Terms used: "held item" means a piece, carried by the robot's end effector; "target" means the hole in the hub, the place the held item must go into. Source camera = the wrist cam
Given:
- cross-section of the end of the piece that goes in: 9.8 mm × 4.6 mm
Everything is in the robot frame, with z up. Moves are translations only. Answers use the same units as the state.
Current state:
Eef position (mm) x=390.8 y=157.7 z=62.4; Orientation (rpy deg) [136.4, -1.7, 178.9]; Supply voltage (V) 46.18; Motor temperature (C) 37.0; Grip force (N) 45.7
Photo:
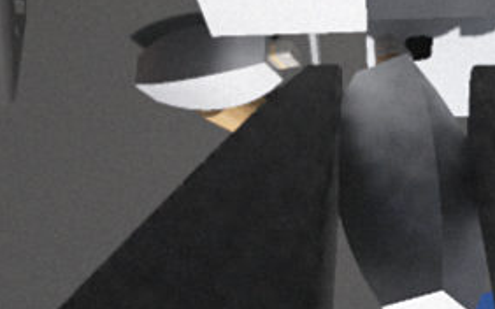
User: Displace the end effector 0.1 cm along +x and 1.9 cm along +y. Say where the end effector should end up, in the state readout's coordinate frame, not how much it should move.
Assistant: x=391.8 y=176.7 z=62.4
